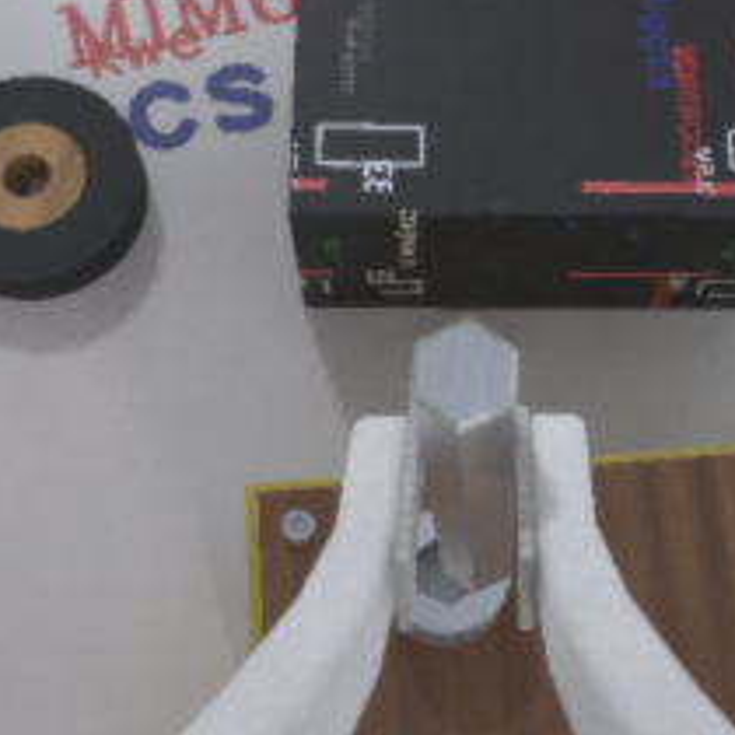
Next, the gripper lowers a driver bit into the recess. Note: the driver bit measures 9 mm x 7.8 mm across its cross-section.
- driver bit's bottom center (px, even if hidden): (478, 555)
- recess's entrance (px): (447, 569)
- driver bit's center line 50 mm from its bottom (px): (470, 455)
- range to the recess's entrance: 22.0 cm
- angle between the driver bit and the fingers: 43°

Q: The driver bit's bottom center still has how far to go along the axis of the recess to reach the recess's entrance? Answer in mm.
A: Hard to tell from nearly end-on: roughly 9 to 32 mm. A side view would settle it.
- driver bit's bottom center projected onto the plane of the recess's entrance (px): (471, 587)
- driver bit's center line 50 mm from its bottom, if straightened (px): (501, 454)

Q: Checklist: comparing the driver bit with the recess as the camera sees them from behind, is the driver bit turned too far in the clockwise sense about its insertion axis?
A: Yes

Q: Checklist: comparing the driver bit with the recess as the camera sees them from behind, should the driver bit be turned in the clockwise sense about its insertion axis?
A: No

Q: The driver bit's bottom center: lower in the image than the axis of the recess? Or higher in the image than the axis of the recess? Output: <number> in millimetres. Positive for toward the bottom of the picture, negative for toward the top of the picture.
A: 2.3

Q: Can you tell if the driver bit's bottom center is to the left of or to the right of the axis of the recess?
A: right

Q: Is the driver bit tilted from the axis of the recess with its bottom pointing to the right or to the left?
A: right
